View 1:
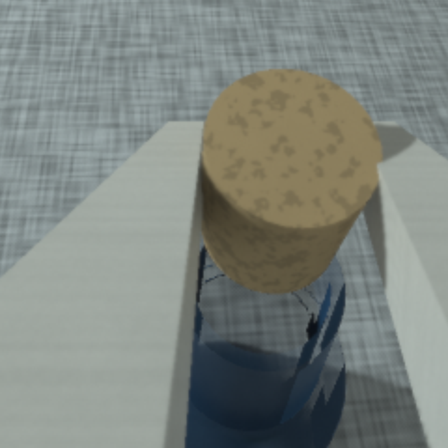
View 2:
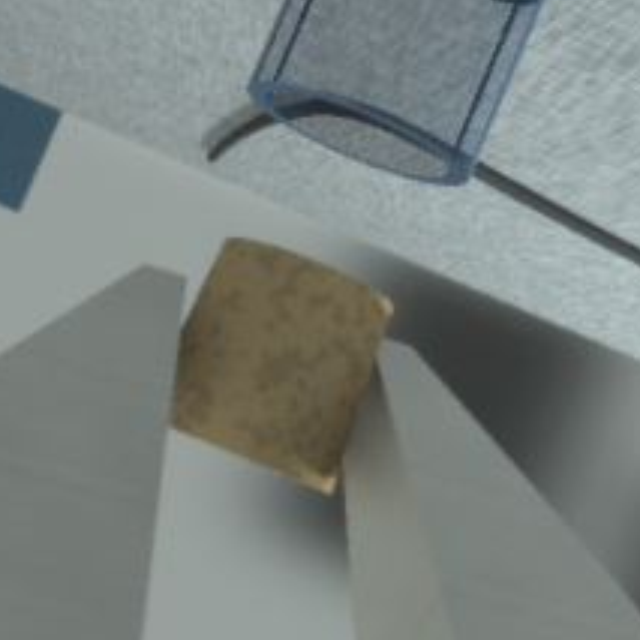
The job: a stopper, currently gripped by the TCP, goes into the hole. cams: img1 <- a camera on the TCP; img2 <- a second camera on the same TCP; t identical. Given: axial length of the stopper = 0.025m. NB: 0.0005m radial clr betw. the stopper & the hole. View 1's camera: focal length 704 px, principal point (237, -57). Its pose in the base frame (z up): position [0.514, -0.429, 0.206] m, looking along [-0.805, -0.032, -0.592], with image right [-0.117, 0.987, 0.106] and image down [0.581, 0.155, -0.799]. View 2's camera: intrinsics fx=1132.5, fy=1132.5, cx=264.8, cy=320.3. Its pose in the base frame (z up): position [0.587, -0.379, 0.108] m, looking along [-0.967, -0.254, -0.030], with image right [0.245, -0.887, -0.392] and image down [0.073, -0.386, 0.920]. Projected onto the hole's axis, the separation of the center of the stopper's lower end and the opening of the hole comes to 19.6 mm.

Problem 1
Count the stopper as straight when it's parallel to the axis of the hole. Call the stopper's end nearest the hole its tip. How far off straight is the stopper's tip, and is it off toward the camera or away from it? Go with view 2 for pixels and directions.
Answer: 5°, away from the camera
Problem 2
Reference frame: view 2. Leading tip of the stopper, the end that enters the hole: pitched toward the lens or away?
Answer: Away
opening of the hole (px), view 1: (262, 280)
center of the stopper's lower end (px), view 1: (269, 222)
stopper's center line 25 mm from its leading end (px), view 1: (292, 142)
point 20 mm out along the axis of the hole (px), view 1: (277, 220)
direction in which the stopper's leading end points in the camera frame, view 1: [-0.11, 0.74, 0.66]
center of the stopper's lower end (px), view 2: (307, 275)
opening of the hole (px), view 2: (356, 136)
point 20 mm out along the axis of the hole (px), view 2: (297, 274)
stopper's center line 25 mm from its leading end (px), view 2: (235, 451)
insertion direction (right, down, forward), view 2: [0.39, -0.92, 0.03]
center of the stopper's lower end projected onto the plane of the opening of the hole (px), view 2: (365, 140)
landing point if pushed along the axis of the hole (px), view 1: (255, 280)
